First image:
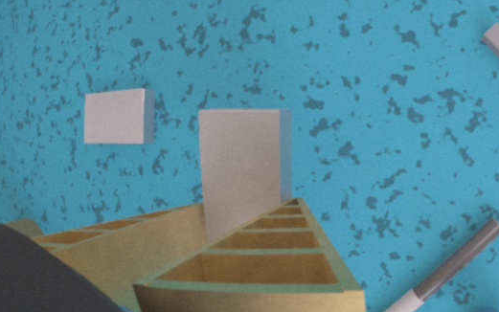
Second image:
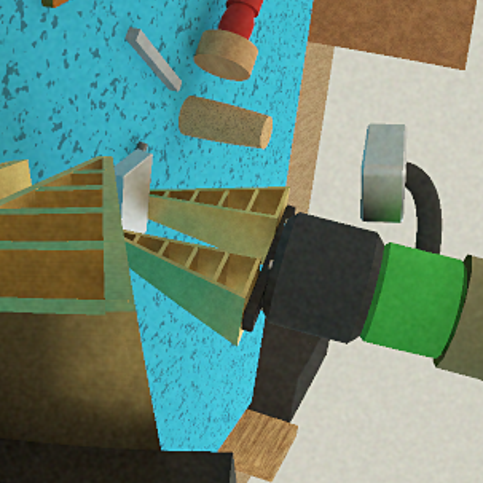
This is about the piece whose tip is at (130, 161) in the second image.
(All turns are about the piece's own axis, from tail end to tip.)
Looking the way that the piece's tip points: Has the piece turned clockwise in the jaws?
No

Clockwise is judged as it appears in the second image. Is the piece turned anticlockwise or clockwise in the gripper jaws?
Clockwise

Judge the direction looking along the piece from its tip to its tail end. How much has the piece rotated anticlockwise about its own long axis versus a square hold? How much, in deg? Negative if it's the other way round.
-7

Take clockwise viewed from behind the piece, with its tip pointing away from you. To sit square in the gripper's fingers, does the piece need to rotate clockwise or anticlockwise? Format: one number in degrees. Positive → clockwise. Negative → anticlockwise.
7
